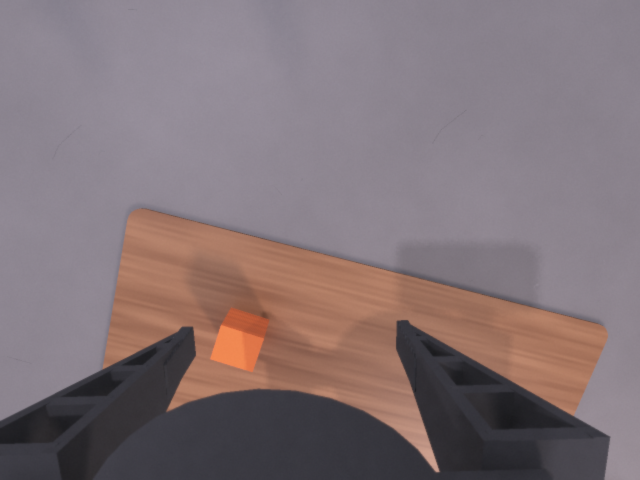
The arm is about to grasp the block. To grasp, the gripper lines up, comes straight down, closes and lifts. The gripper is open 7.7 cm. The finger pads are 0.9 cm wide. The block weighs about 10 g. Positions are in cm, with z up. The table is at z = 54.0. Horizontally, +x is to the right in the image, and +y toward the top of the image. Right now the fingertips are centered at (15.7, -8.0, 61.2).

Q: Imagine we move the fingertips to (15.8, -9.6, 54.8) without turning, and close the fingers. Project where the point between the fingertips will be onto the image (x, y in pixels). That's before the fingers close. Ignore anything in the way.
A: (304, 311)

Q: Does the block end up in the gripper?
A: No.

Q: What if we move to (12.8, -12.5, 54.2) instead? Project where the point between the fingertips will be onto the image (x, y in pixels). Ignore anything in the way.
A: (252, 355)

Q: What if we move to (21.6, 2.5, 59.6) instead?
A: (454, 53)

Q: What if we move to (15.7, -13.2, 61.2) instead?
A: (297, 455)

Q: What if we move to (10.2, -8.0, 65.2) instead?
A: (93, 401)
